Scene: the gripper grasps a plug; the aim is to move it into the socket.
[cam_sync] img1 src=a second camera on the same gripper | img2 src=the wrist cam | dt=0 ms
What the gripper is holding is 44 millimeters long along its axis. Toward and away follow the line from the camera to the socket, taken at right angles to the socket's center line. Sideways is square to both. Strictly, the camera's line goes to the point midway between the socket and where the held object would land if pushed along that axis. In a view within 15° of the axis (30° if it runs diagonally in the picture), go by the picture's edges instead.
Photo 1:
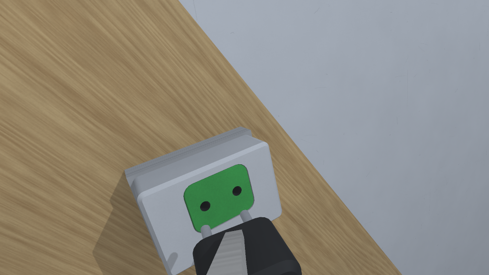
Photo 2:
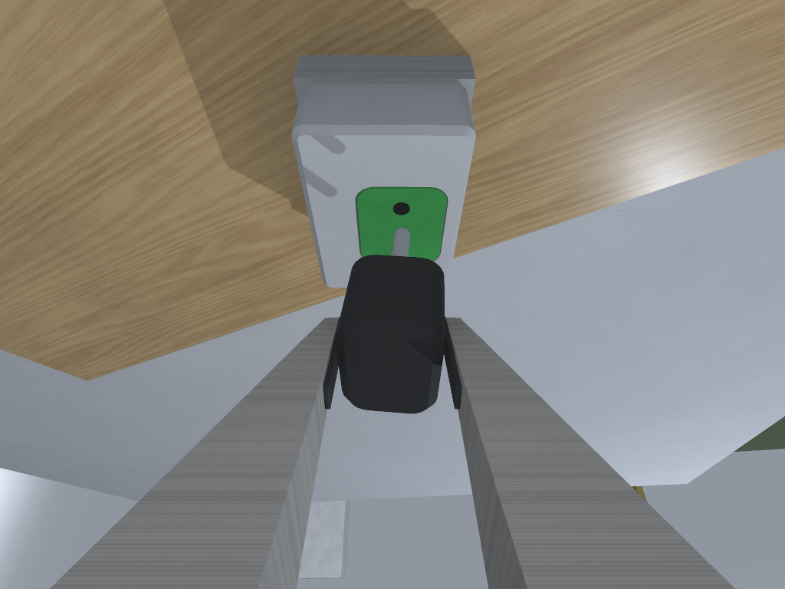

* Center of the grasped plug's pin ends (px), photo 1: (224, 220)
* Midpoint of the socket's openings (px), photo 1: (221, 198)
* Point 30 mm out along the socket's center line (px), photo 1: (248, 225)
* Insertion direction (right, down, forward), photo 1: [-0.47, -0.20, 0.86]
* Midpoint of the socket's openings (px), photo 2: (400, 229)
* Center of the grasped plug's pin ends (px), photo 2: (401, 258)
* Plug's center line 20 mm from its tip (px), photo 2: (396, 305)
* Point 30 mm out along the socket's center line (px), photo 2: (402, 301)
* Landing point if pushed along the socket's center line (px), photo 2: (401, 215)
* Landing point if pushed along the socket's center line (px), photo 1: (210, 203)

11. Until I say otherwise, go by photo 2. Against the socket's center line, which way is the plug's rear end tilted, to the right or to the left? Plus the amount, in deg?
Left, 4.6°

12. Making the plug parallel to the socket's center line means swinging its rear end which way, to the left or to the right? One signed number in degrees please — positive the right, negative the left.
4.6

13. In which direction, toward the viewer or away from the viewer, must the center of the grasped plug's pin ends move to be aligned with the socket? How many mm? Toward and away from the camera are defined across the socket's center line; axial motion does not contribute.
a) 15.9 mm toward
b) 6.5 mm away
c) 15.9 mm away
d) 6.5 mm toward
b

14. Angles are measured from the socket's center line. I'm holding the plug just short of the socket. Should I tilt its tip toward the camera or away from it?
Toward the camera.

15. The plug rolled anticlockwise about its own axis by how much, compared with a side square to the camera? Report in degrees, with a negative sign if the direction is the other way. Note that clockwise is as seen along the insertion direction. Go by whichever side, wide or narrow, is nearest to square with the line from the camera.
3.6

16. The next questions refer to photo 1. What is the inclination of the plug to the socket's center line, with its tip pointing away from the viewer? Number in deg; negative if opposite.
-0.7
